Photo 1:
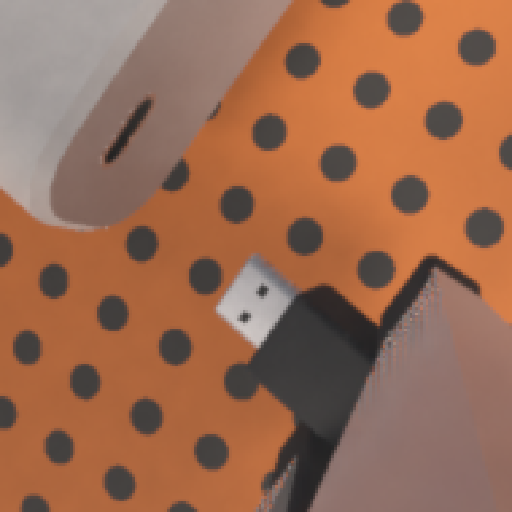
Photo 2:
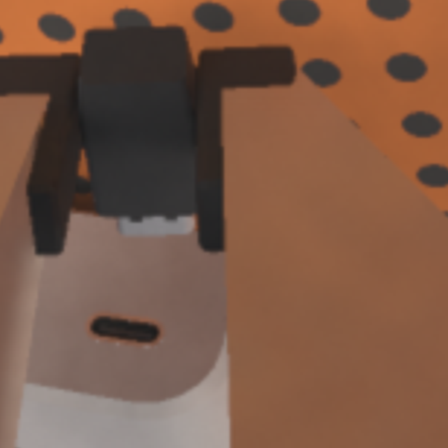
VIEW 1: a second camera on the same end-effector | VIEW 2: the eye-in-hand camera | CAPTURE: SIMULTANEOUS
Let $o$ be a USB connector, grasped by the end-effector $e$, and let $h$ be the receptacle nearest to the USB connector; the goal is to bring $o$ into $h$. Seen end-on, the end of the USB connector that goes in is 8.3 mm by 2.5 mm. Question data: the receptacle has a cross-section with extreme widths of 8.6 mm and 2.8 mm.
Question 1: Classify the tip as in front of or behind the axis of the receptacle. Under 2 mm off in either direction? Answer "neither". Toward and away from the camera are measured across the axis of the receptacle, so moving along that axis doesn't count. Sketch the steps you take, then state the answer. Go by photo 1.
Photo 1: tip at [235, 281], receptacle at [128, 130]
Photo 2: tip at [156, 227], receptacle at [124, 329]
Let g be the gap along the axis, d the offset away from photo 1's camera, and s the offset downward in photo 1
s ≈ 5.5 mm
In photo 1 it looks 18.6 mm out along the axis: 0.89 g + 0.45 d - 0.01 s = 18.6
In photo 2 it looks 6.7 mm across the axis (right is positive): 0.64 d + 0.76 s = 6.7
Solving: g = 19.0 mm, d = 3.9 mm
So: behind
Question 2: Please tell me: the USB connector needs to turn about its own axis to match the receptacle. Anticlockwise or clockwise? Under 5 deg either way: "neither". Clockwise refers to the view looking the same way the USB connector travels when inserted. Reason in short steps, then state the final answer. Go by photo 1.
Across its tip, its midline runs from [216, 310] to [256, 252]
Matched to the receptacle, that would run from [212, 311] to [259, 251]
So it's rolled about 13° anticlockwise
So: clockwise
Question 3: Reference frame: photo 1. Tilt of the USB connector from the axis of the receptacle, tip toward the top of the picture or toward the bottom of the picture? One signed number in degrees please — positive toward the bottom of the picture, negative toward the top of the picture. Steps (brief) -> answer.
Tip at [235, 281]
10 mm back along its center line: [306, 343]
If it were straight, that would be at [308, 338]
The difference has a component of 5.4 px toward the bottom of the picture
At about 9.61 px/mm, that's 5.4 / 9.61 = 0.6 mm
Its rear end leans asin(0.6 / 10) = 3° that way, so its tip points toward the top of the picture
So: -3
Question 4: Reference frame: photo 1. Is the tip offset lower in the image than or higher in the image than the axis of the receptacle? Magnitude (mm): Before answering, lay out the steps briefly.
Tip at [235, 281], receptacle at [128, 130]
Gap along the axis ≈ 19.0 mm
Pushed straight in, it lands at [109, 180]
Its miss has a component of 49.9 px toward the bottom of the picture
Scale that way ≈ 9.11 px/mm
Offset = 49.9 / 9.11 = 5.5 mm
So: lower, 5.5 mm
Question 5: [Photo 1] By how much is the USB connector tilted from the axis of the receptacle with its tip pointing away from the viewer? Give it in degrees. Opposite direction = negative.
-2
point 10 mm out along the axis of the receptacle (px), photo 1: [194, 183]
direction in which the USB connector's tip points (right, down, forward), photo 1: [-0.77, -0.62, 0.14]
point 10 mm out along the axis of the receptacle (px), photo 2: [110, 286]
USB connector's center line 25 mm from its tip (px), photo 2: [134, 67]
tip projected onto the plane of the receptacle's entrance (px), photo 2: [179, 315]
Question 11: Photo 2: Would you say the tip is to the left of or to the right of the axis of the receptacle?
right
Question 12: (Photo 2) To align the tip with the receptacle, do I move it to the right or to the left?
left
